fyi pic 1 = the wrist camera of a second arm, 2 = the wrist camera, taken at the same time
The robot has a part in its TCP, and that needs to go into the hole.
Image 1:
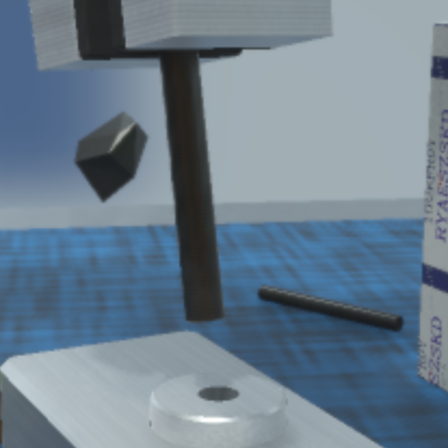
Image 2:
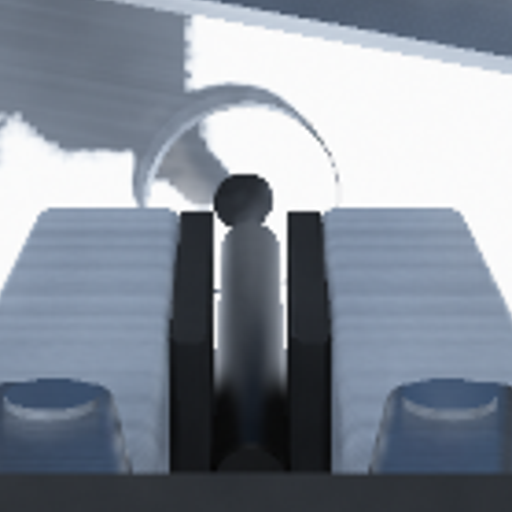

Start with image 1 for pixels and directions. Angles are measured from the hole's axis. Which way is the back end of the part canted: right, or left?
It's canted left.

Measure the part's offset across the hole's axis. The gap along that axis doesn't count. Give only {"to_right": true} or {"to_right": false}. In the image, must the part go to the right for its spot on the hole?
{"to_right": true}

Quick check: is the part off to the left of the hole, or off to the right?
It's off to the left.

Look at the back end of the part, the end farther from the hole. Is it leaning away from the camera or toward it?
Away

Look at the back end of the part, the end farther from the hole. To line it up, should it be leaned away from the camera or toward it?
Toward it
